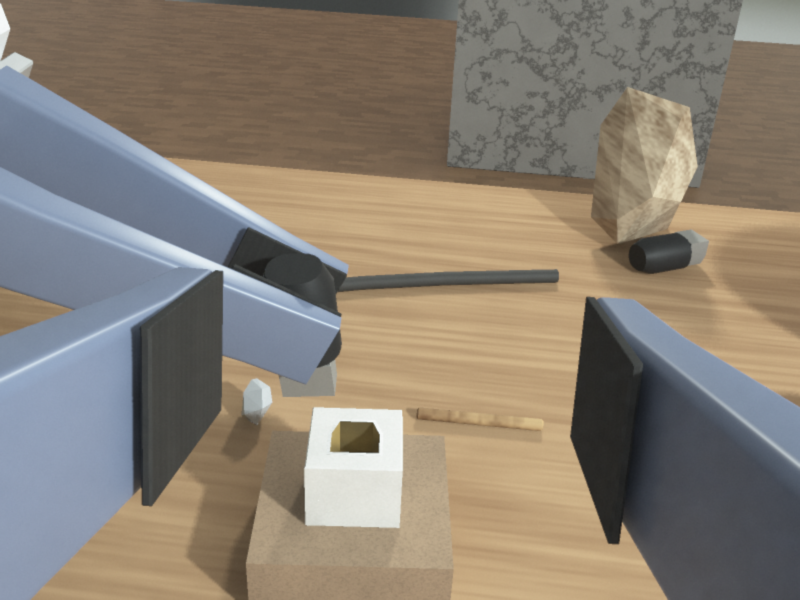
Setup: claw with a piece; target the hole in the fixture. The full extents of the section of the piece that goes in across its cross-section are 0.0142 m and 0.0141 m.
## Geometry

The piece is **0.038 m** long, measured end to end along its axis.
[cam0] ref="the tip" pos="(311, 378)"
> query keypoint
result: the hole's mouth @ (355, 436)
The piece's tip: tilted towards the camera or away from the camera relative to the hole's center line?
away
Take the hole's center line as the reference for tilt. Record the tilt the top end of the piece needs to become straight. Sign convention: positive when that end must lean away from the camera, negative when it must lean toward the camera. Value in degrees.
9°
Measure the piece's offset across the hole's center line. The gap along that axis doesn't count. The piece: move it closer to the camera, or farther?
Farther
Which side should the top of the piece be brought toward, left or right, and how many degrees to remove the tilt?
Right, 6°
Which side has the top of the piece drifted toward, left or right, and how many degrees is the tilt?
Left, 6°
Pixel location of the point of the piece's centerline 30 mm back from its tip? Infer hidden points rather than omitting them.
(297, 293)
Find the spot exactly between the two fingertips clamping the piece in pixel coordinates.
(327, 322)
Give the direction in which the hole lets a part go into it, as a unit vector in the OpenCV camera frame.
[-0.04, 0.86, 0.51]
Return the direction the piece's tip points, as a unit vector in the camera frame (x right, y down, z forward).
[0.05, 0.77, 0.63]
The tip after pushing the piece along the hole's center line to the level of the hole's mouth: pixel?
(312, 448)
